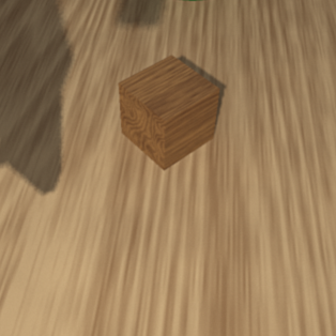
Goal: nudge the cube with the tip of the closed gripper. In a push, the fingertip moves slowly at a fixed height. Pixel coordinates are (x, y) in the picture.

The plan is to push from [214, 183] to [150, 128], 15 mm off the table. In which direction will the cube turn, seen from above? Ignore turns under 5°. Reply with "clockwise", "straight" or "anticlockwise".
clockwise
